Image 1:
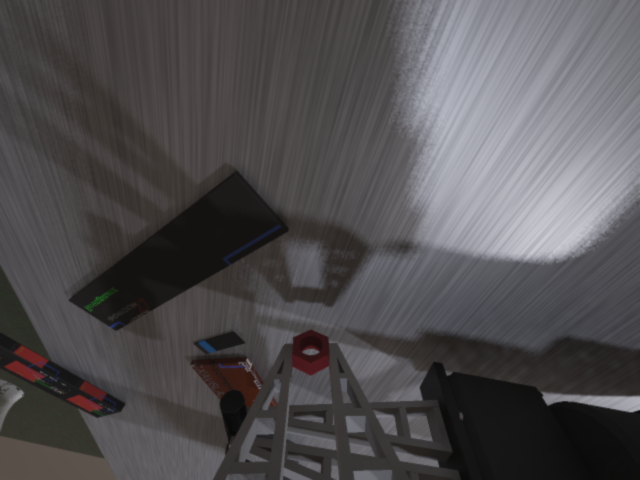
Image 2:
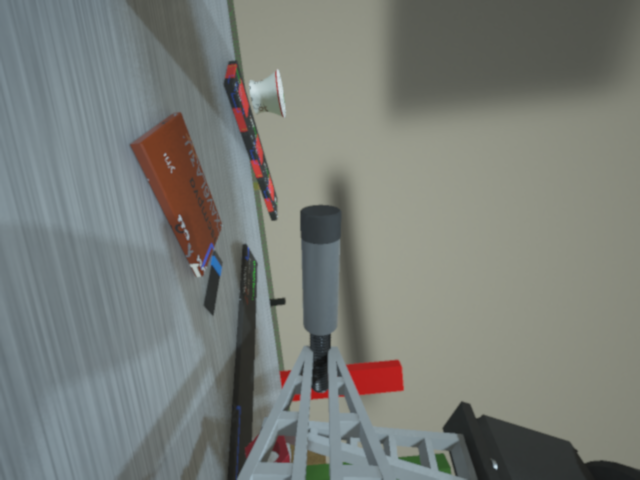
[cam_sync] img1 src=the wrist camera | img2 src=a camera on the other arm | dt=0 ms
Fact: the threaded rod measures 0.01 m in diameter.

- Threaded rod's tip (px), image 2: (320, 385)
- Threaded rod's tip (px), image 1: (231, 400)
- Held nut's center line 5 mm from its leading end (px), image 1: (310, 350)
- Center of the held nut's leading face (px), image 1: (310, 358)
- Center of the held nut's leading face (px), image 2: (267, 450)

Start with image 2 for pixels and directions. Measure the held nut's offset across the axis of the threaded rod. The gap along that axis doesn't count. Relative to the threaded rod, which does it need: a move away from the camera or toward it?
away

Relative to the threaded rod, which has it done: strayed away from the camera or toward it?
toward
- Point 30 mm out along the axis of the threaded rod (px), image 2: (320, 426)
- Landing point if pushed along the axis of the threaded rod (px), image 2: (266, 446)
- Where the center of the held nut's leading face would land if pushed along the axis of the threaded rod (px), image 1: (310, 361)
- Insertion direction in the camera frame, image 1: [-0.02, 0.87, 0.49]
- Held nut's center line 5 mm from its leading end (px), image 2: (267, 458)

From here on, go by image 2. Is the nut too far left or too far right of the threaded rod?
left

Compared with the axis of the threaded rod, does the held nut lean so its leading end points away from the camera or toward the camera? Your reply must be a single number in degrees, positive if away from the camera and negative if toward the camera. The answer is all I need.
0
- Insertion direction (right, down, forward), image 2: [0.00, -0.92, -0.38]
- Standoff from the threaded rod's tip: 2.4 mm
